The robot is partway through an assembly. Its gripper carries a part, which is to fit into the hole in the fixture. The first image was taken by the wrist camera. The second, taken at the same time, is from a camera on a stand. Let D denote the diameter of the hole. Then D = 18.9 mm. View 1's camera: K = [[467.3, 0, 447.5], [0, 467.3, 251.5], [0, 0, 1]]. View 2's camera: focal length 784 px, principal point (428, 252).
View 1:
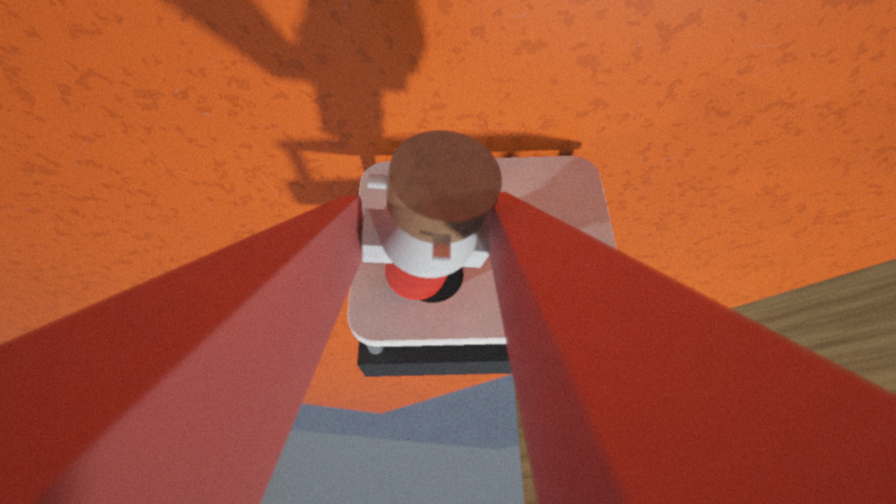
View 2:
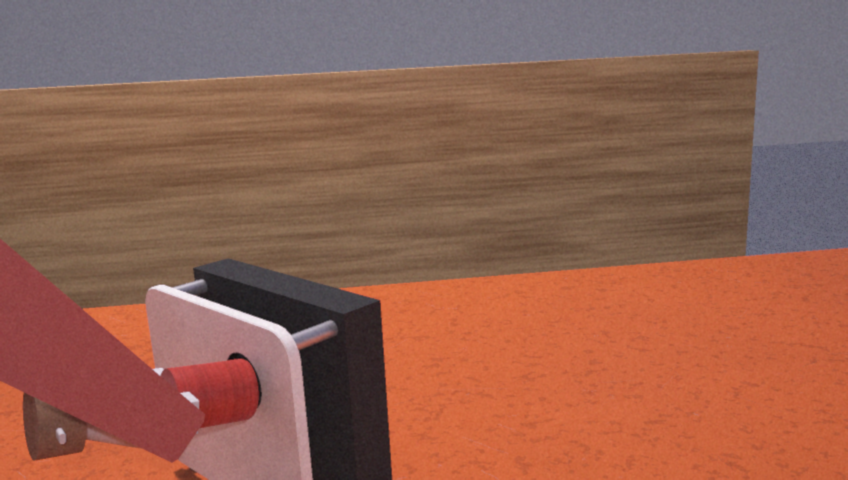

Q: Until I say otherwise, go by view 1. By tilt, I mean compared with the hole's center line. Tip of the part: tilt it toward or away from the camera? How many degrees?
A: Toward, 11°

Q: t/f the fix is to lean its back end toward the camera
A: false

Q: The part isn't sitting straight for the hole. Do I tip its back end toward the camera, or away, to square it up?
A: Away

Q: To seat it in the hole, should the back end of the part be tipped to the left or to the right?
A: left

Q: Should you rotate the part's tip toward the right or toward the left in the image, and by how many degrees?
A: Toward the right, 9°

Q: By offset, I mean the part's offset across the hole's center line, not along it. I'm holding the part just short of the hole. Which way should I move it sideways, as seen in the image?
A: Right.

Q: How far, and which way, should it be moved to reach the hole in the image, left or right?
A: 5.3 mm right
